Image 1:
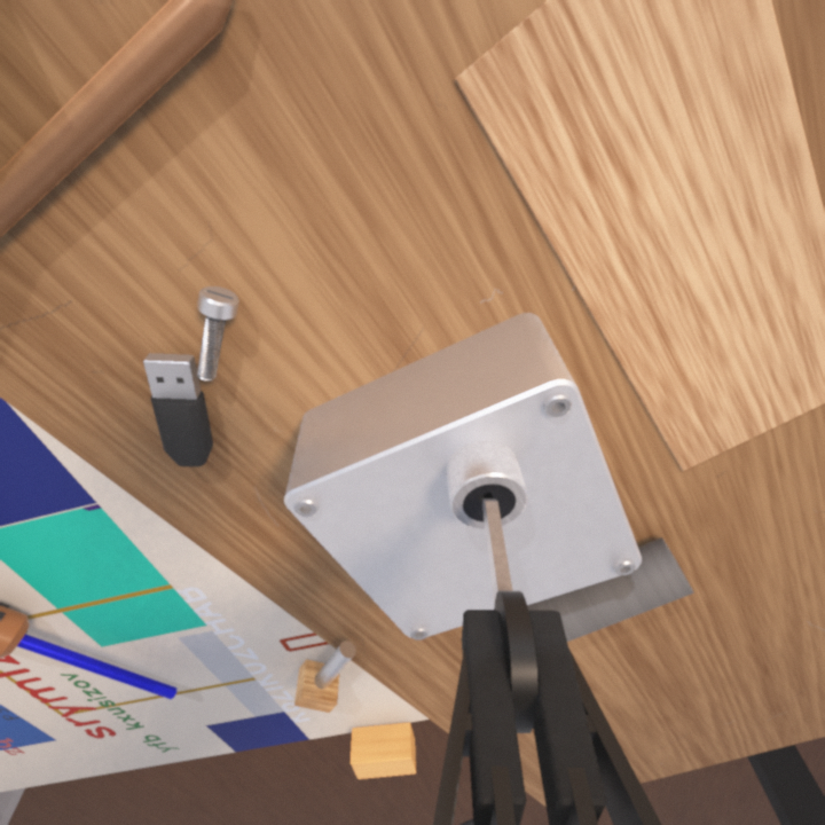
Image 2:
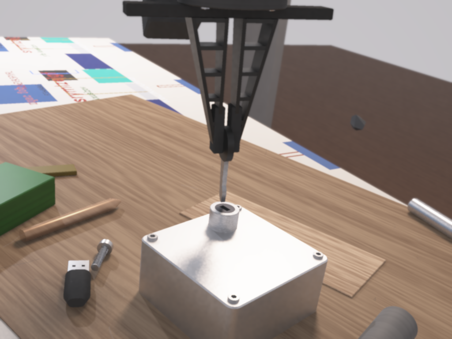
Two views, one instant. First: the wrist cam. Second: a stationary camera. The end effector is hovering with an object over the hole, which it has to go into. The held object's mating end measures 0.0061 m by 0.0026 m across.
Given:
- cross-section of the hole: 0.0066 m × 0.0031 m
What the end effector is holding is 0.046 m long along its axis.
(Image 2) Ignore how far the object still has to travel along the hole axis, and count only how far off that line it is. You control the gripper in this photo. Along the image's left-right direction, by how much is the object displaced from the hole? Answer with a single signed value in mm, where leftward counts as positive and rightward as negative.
+2 mm
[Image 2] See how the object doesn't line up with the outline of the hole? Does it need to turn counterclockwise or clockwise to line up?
counterclockwise
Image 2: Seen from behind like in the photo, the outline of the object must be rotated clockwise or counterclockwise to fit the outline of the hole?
counterclockwise
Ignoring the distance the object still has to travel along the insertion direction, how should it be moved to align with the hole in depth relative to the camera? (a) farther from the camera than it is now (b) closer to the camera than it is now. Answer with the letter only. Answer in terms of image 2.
b
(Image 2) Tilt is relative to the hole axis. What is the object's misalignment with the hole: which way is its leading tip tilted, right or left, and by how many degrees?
Right, 4 degrees
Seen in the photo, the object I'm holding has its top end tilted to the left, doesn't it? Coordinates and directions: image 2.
Yes
